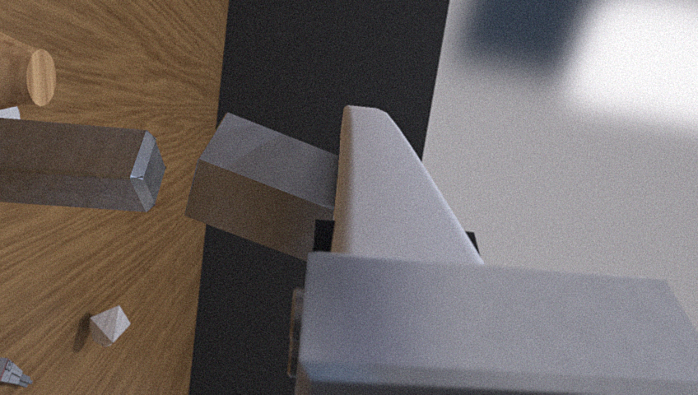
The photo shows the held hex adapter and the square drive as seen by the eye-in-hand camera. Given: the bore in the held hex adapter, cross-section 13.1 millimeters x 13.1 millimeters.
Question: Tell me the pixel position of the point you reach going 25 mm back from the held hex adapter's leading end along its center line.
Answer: (321, 209)
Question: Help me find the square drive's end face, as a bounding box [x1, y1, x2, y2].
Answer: [141, 136, 166, 207]
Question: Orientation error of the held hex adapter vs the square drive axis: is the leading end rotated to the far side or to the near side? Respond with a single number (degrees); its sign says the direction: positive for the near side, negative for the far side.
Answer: -2
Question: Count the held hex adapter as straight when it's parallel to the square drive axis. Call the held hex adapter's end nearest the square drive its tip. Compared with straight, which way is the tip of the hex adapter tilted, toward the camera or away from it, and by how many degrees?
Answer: Away from the camera, 2°
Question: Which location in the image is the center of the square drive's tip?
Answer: (155, 172)
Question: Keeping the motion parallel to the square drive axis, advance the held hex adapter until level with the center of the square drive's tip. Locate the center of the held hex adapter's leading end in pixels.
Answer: (158, 162)
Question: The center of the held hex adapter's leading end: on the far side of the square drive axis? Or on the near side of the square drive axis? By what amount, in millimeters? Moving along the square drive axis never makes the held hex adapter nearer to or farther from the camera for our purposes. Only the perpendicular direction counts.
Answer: far side, 1.5 mm
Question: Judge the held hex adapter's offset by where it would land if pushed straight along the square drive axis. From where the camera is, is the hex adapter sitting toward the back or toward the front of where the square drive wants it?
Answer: back
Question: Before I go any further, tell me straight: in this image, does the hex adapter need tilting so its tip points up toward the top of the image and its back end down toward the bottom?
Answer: No
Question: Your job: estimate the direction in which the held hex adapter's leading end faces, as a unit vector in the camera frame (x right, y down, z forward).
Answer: [-0.93, -0.36, -0.07]
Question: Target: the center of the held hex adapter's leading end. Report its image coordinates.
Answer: (212, 167)
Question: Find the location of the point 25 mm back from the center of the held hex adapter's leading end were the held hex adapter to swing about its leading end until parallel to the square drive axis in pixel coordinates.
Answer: (328, 176)
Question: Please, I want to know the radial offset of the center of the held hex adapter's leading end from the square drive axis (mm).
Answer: 2.5 mm
